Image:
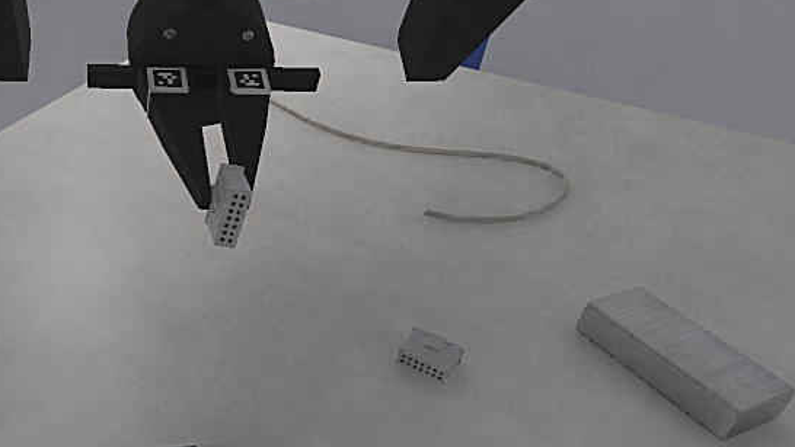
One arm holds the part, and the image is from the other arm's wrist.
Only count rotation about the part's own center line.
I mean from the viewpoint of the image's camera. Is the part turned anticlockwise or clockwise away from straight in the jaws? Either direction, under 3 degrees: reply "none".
clockwise

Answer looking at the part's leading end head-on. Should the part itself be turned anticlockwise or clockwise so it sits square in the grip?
anticlockwise

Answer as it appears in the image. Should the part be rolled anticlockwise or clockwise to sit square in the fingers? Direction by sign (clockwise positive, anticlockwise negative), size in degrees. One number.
-10
